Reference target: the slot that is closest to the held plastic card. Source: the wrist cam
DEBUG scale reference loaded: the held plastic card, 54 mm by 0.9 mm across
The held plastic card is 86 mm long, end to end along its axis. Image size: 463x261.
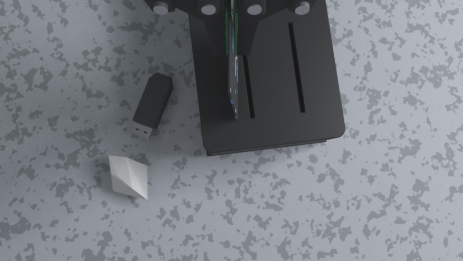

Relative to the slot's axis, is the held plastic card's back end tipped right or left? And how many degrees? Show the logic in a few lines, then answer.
Tip at (237, 74)
50 mm back along its center line: (233, 47)
If it were straight, that would be at (241, 45)
The difference has a component of 7.5 px left
At about 2.26 px/mm, that's 7.5 / 2.26 = 3.3 mm
Its back end leans asin(3.3 / 50) = 4° that way, so its tip points right
So: 4° left
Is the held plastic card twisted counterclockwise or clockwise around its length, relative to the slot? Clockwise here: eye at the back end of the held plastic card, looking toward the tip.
Clockwise
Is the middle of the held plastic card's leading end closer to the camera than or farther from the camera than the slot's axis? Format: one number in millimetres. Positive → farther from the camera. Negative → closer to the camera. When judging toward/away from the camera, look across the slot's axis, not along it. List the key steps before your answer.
Tip at (237, 74), slot at (246, 72)
Gap along the axis ≈ 1.7 mm
Pushed straight in, it lands at (237, 75)
Its miss has a component of 4.8 px closer to the camera
Scale that way ≈ 1.64 px/mm
Offset = 4.8 / 1.64 = 2.9 mm
So: -2.9
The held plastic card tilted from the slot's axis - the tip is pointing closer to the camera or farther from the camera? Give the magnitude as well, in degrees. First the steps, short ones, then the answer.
If it were straight, the held plastic card would be seen about 15° from end-on
It's seen about 14° from end-on
Its back end leans 15 - 14 = 1° closer to the camera, so its tip points farther from the camera
So: 1° farther
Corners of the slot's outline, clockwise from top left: (239, 28), (242, 28), (253, 117), (250, 117)
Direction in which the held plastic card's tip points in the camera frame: [0.05, 0.08, 1.00]
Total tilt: 4°
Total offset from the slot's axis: 5.9 mm
